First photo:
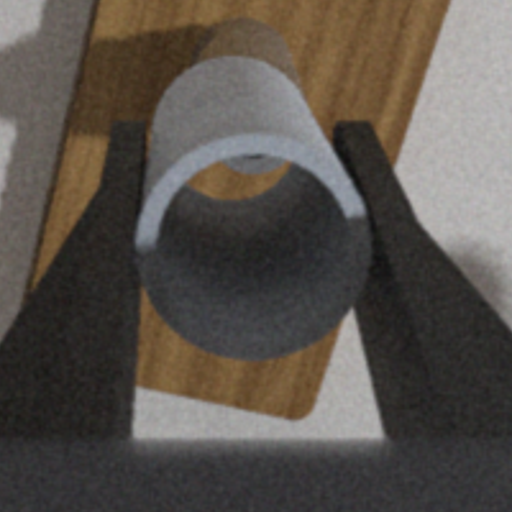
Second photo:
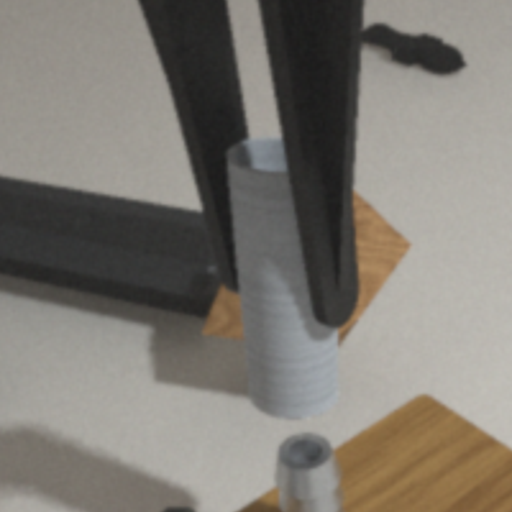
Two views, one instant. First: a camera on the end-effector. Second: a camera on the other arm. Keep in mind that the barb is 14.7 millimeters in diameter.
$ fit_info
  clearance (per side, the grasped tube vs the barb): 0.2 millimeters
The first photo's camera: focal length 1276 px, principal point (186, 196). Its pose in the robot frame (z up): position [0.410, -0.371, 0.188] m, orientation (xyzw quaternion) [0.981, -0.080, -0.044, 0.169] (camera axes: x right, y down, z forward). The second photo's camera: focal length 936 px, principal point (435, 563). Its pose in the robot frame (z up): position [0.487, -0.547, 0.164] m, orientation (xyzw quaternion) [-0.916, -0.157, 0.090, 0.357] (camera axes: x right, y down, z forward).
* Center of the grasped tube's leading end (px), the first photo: (231, 135)
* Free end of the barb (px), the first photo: (254, 130)
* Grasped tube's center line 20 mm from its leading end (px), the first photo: (239, 173)
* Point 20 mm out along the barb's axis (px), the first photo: (267, 187)
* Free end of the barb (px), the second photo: (304, 451)
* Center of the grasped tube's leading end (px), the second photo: (294, 395)
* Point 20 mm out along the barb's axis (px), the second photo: (294, 375)
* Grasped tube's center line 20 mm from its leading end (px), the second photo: (289, 305)
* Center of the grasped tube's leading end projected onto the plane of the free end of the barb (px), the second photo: (300, 436)
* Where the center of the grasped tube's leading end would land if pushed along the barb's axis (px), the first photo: (227, 106)
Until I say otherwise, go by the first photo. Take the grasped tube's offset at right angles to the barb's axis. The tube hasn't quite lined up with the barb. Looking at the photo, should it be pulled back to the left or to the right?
It should be pulled back to the right.
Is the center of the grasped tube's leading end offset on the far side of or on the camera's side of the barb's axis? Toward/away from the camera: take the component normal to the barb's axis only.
Camera's side
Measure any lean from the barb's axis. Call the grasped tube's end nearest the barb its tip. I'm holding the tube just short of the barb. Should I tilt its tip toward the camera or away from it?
Toward the camera.
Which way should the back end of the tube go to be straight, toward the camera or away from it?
Away from the camera, by 8°.
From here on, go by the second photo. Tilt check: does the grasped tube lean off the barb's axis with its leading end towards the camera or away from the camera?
Towards
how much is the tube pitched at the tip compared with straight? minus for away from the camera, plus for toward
+6°
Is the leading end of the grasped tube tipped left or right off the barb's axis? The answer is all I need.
Left
